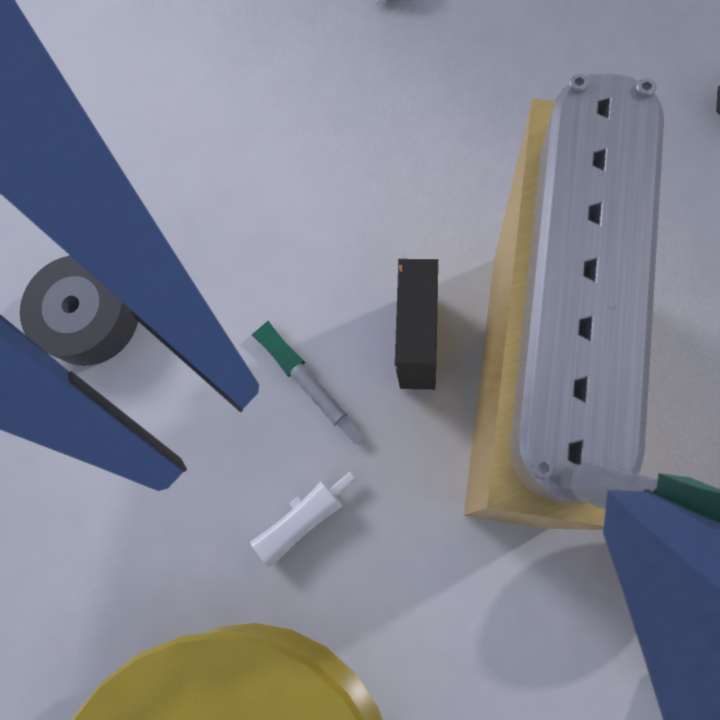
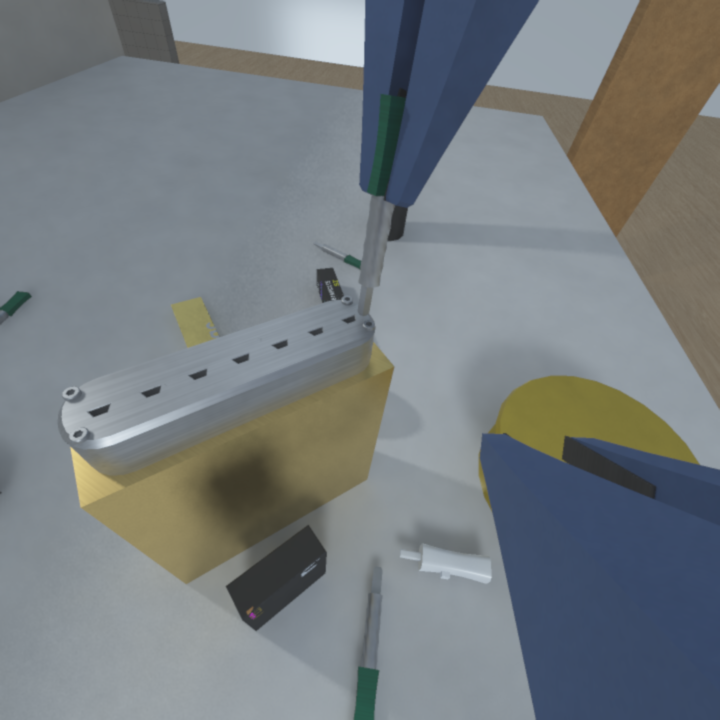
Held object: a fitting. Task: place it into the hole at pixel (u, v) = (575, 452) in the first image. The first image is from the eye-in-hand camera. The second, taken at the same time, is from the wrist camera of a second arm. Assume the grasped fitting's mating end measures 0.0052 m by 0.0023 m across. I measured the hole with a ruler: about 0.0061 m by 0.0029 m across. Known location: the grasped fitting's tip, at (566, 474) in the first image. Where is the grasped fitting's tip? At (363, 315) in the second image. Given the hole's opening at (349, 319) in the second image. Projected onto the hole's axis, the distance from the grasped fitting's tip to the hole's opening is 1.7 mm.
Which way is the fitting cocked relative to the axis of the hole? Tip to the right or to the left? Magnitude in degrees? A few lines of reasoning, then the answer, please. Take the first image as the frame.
Tip at (566, 474)
20 mm back along its center line: (603, 486)
If it were straight, that would be at (588, 466)
The difference has a component of 14.6 px to the right
At about 5.53 px/mm, that's 14.6 / 5.53 = 2.6 mm
Its rear end leans asin(2.6 / 20) = 7° that way, so its tip points to the left
=> Left, 7 degrees

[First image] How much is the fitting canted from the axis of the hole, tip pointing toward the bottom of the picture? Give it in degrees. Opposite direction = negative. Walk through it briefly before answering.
Tip at (566, 474)
20 mm back along its center line: (603, 486)
If it were straight, that would be at (588, 466)
The difference has a component of 20.7 px toward the bottom of the picture
At about 5.45 px/mm, that's 20.7 / 5.45 = 3.8 mm
Its rear end leans asin(3.8 / 20) = 11° that way, so its tip points toward the top of the picture
=> -11

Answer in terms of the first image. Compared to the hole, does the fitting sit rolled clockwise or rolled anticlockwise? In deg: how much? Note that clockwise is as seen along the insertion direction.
Anticlockwise, 1 degree

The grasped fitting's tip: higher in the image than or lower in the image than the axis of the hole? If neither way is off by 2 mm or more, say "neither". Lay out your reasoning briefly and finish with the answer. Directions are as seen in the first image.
Tip at (566, 474), hole at (575, 452)
Gap along the axis ≈ 1.7 mm
Pushed straight in, it lands at (565, 475)
Its miss has a component of 22.4 px toward the bottom of the picture
Scale that way ≈ 4.6 px/mm
Offset = 22.4 / 4.6 = 4.9 mm
=> Lower

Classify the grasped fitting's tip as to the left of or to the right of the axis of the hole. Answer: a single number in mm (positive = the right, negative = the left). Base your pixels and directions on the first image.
-2.6
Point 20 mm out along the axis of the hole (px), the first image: (597, 441)
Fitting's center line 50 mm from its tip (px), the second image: (386, 175)
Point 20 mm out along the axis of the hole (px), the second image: (353, 277)
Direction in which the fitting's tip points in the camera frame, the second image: [-0.14, 0.80, 0.59]
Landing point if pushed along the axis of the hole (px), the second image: (363, 318)

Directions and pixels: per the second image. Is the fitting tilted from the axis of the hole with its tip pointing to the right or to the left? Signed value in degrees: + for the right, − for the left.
-2

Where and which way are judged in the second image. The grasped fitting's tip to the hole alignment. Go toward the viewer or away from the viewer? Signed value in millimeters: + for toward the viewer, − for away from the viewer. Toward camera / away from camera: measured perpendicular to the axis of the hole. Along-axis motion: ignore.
1.6
